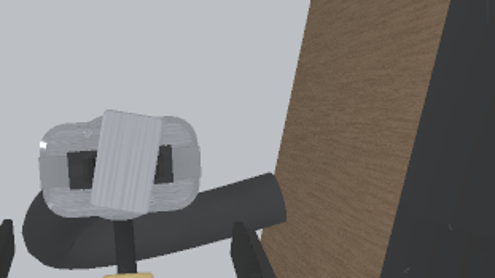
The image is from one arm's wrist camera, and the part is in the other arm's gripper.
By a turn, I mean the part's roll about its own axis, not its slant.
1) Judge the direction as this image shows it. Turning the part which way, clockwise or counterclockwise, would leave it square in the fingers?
Counterclockwise
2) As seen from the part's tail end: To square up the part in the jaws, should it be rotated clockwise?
Yes
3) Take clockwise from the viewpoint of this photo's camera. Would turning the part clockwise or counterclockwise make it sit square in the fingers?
Counterclockwise
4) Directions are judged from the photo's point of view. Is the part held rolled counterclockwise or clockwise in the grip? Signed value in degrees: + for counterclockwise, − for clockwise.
-13
